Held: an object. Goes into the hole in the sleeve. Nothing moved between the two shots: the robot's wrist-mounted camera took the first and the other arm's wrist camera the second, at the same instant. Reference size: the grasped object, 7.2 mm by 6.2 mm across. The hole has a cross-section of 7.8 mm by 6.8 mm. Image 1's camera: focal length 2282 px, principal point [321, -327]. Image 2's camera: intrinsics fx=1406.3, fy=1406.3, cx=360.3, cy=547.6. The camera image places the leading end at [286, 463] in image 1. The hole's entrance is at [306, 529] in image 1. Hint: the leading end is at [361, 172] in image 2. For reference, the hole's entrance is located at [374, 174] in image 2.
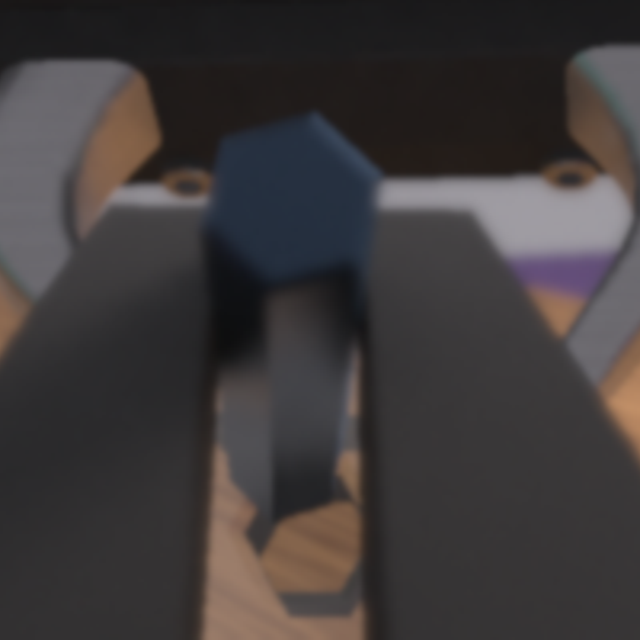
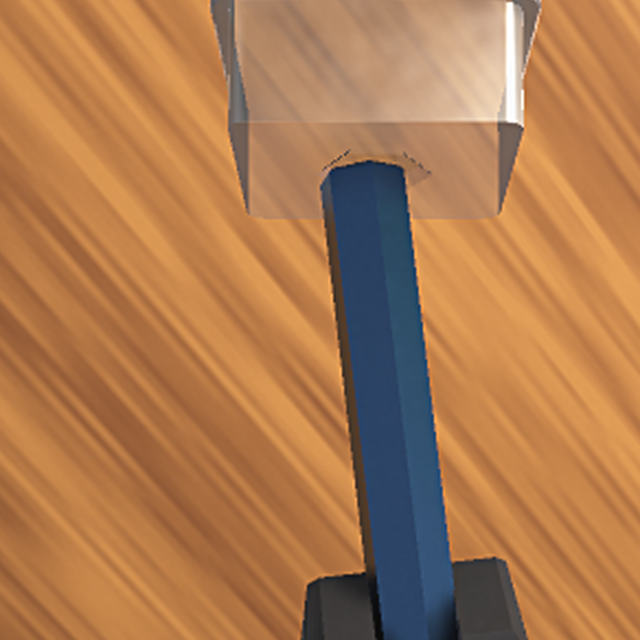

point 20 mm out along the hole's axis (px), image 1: [266, 444]
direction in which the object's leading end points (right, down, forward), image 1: [-0.02, 0.47, 0.88]
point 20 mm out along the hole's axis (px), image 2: [374, 409]
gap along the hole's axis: 1.2 mm
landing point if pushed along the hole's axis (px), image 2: [361, 158]
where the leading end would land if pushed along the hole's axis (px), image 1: [288, 468]
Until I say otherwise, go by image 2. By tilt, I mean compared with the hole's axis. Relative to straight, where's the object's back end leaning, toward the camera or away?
It's leaning away from the camera.
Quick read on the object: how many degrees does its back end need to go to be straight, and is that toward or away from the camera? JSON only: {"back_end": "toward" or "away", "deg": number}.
{"back_end": "toward", "deg": 5}
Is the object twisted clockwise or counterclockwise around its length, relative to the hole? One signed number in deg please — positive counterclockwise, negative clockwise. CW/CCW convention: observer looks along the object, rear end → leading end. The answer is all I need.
17
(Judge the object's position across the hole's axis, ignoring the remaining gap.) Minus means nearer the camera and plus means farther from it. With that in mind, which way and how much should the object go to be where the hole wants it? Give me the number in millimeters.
+3.5 mm
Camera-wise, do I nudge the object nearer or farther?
farther
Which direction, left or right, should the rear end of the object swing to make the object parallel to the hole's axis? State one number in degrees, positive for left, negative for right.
7
